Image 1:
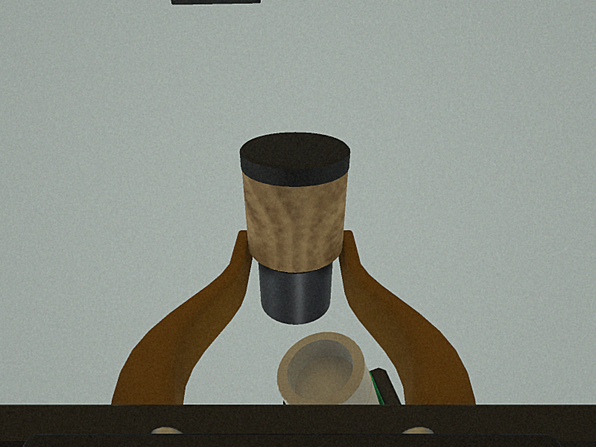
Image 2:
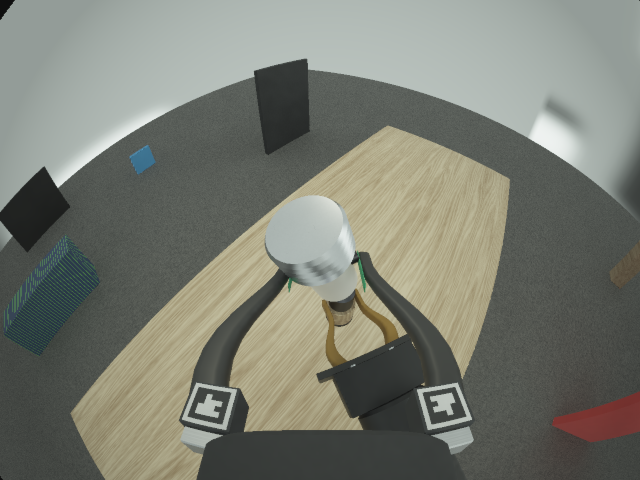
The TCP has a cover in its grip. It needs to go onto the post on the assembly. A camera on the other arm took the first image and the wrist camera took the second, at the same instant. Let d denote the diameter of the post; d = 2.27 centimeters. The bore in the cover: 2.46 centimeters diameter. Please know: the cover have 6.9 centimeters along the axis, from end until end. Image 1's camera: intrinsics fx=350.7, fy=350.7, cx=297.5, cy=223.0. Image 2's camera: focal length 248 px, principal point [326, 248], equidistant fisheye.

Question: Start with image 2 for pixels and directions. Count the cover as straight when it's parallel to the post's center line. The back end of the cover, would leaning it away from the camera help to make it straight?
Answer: Yes

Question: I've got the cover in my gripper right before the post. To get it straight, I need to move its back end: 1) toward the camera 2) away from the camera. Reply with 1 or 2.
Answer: 2

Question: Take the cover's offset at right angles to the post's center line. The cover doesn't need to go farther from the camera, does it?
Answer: Yes, it does.

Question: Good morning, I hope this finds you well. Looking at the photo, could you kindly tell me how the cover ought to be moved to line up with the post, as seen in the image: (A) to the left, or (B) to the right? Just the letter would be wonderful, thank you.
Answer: B

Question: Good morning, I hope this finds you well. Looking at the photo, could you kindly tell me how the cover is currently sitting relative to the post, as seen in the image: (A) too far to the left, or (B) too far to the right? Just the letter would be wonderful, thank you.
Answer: A

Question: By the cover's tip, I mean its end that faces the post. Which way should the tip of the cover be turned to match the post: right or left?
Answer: Left

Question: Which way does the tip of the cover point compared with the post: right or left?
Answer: Right

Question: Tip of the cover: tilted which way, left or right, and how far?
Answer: 15° to the right
